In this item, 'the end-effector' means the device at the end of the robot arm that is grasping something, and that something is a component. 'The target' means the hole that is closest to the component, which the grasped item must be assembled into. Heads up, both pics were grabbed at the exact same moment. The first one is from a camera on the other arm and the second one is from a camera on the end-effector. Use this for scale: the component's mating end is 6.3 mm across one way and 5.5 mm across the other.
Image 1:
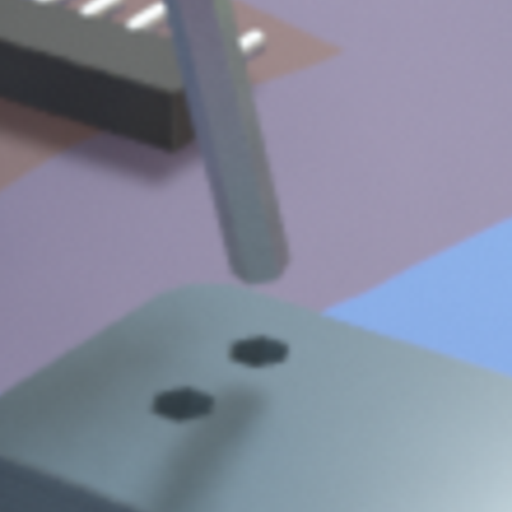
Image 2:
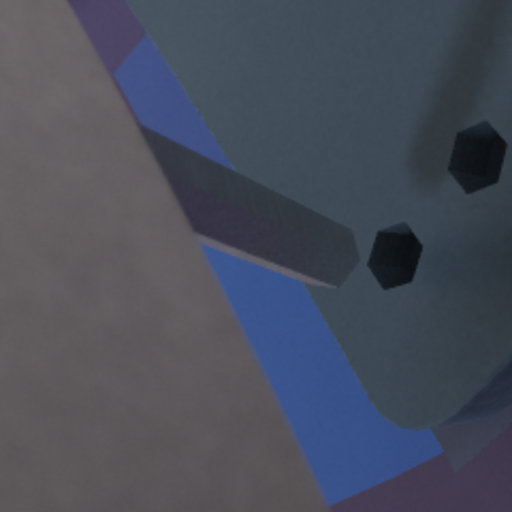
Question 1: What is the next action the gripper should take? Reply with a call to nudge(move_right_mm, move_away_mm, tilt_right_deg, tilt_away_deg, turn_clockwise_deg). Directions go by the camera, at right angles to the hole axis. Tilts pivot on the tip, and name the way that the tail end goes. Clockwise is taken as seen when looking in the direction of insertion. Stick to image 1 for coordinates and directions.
nudge(-0.6, -0.7, 10, 10, -18)
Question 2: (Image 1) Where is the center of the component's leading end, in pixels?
(262, 269)
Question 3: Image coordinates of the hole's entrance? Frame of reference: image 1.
(258, 351)
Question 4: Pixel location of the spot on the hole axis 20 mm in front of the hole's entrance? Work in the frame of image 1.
(254, 178)
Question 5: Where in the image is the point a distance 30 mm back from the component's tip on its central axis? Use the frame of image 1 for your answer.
(201, 21)
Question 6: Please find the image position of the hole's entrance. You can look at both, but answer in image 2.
(394, 256)
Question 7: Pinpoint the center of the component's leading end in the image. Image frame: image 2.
(333, 258)
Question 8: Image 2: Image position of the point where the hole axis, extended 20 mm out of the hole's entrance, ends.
(263, 244)
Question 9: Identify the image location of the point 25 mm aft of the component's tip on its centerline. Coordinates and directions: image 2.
(185, 193)
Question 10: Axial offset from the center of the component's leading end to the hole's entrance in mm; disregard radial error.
9.3 mm
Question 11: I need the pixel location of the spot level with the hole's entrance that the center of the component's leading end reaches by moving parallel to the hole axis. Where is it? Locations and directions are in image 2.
(388, 262)
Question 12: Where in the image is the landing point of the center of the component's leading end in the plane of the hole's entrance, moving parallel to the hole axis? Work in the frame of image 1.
(263, 348)
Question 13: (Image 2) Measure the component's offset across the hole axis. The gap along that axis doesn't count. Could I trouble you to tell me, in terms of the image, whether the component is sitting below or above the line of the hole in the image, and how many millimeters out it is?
Below, 0.7 mm
